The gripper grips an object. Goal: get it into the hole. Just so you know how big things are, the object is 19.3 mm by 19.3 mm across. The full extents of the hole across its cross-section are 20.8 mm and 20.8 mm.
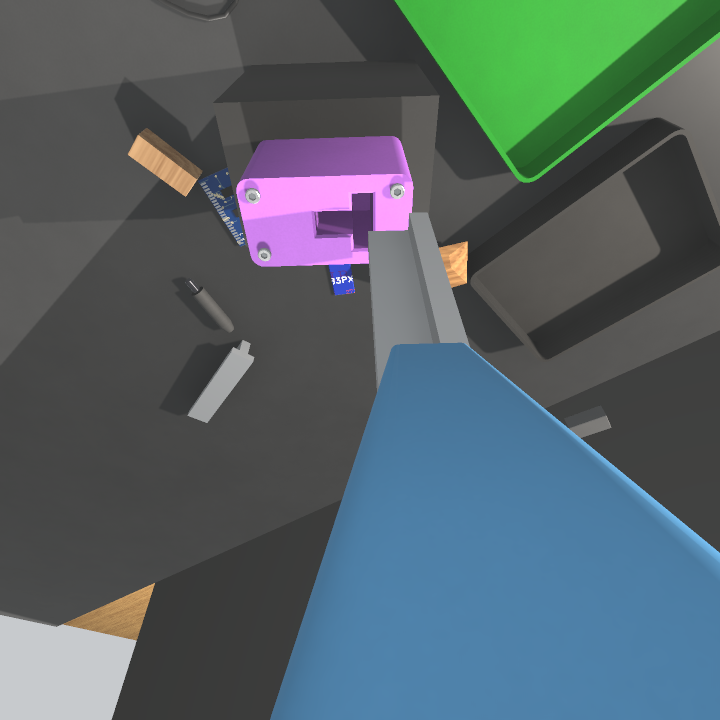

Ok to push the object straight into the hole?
Not yet. Shift the object 0.0178 m to the left and 0.0019 m toward the viewer. Then guide it straight in.

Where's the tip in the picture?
(396, 240)

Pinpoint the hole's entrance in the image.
(344, 223)

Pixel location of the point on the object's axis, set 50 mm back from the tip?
(412, 334)

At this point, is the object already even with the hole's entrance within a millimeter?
No

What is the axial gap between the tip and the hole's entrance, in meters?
0.0124 m

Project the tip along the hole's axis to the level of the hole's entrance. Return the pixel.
(393, 224)
